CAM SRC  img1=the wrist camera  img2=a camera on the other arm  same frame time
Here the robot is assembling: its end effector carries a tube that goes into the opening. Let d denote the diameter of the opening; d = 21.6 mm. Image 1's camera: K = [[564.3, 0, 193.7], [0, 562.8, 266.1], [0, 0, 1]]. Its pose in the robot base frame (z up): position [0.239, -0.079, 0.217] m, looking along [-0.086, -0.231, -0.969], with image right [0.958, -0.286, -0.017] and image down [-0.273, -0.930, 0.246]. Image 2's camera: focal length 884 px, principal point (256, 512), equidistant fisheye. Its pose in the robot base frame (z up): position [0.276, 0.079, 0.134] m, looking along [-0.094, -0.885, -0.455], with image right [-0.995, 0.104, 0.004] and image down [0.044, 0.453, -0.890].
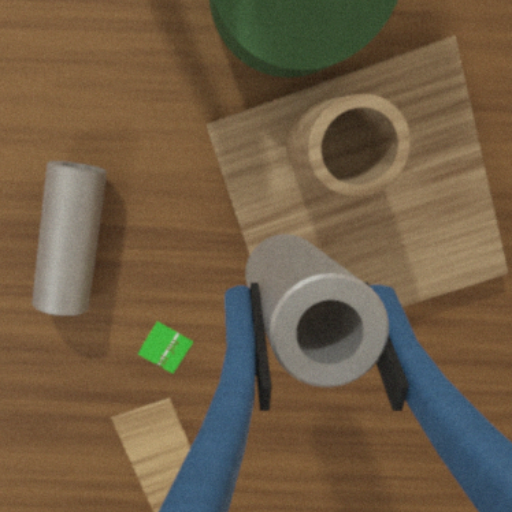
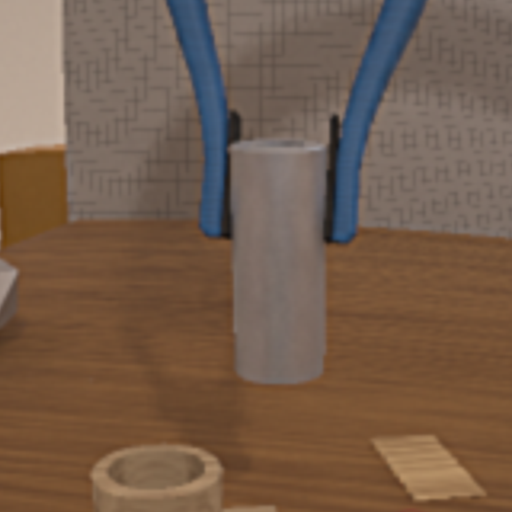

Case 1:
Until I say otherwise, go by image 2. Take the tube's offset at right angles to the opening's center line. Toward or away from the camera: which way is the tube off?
Away from the camera
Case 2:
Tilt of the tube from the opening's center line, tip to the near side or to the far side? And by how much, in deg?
Far side, 3°
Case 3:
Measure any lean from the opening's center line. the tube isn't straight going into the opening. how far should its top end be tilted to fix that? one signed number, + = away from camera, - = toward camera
+3°
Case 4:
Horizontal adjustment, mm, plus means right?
-28.5 mm
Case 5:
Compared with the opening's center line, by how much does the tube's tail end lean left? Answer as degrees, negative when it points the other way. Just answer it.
1
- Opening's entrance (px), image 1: (359, 146)
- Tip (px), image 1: (284, 272)
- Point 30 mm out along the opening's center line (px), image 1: (394, 151)
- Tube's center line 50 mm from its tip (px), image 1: (324, 325)
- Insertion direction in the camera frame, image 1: [0.02, -0.25, 0.97]
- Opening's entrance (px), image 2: (156, 468)
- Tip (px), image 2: (279, 368)
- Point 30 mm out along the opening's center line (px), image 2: (150, 335)
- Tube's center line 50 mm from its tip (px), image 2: (277, 161)
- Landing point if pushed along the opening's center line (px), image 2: (278, 421)
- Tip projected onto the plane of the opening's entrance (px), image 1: (278, 261)
